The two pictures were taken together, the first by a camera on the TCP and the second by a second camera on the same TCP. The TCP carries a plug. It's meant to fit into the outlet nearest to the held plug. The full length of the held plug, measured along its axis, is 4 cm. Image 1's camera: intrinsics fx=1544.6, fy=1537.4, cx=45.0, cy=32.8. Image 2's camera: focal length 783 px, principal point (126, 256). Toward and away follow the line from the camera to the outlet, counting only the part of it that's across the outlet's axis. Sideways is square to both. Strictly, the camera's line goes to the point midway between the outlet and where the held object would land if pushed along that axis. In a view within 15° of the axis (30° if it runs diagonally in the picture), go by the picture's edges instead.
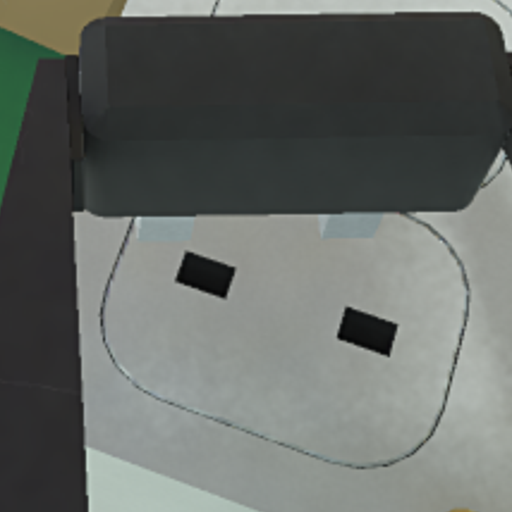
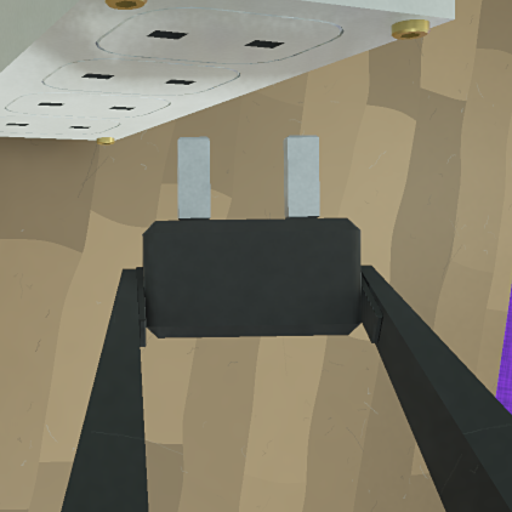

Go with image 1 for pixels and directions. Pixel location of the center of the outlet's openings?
(285, 302)
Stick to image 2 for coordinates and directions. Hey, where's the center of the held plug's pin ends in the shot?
(246, 137)
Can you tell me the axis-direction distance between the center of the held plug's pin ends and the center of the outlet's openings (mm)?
19 mm
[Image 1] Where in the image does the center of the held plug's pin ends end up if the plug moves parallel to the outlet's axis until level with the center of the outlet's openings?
(237, 284)
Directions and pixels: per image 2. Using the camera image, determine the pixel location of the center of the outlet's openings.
(217, 39)
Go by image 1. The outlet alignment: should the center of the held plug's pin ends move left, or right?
right
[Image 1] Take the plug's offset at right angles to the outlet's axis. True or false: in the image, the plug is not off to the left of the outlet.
False
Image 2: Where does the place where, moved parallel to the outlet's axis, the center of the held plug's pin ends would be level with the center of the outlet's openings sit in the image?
(245, 42)
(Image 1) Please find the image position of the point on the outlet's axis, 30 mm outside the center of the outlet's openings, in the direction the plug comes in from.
(319, 208)
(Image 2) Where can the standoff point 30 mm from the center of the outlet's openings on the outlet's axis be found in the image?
(219, 189)
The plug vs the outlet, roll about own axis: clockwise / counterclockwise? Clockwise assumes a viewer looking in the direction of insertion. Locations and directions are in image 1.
counterclockwise
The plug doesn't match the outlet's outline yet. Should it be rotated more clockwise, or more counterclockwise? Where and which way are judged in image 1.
It should be rotated more clockwise.
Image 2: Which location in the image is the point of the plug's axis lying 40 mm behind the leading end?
(249, 333)
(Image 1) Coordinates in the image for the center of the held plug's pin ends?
(253, 226)
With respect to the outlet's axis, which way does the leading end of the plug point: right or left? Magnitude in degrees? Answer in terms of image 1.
0°
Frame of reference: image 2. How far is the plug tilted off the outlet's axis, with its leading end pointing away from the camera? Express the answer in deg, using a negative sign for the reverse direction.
0
